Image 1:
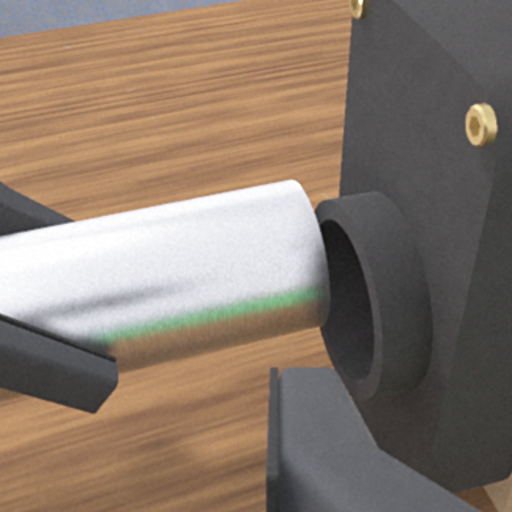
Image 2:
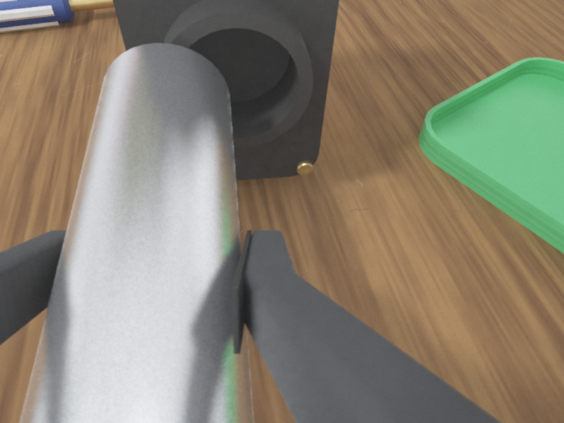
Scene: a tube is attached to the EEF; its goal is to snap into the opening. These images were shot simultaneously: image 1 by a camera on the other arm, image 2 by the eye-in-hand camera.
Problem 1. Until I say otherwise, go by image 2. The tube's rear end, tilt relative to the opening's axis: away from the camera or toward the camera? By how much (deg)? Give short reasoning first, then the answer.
If it were straight, the tube would be seen about 35° from end-on
It's seen about 37° from end-on
Its rear end leans 37 - 35 = 2° away from the camera, so its tip points toward the camera
Final answer: 2° away
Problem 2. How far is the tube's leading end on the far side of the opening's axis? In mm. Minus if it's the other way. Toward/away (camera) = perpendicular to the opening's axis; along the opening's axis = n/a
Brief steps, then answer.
Image 2: tip at (168, 100), opening at (237, 89)
Image 1: tip at (304, 254), opening at (341, 301)
Let g be the gap along the axis, d the offset away from image 2's camera, and s the offset to the right in image 2
s ≈ -21.2 mm
In image 2 it looks 1.8 mm out along the axis: 0.55 g + 0.83 d + 0.12 s = 1.8
In image 1 it looks 6.9 mm out along the axis: 0.95 g + 0.23 d - 0.2 s = 6.9
Solving: g = 1.8 mm, d = 4.0 mm
Final answer: 4.0
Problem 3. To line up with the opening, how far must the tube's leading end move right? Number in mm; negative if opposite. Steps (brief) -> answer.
Tip at (168, 100), opening at (237, 89)
Gap along the axis ≈ 1.9 mm
Pushed straight in, it lands at (168, 97)
Its miss has a component of 69.0 px left
Scale that way ≈ 3.26 px/mm
Offset = 69.0 / 3.26 = 21.2 mm
Final answer: 21.2
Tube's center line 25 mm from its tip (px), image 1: (208, 274)
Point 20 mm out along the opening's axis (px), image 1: (260, 318)
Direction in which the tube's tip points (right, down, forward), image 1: [0.95, -0.22, 0.21]
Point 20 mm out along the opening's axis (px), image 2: (241, 129)
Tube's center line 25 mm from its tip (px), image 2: (164, 156)
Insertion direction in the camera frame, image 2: [-0.11, -0.75, 0.65]
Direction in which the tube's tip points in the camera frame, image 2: [-0.11, -0.77, 0.62]
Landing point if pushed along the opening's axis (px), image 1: (311, 252)
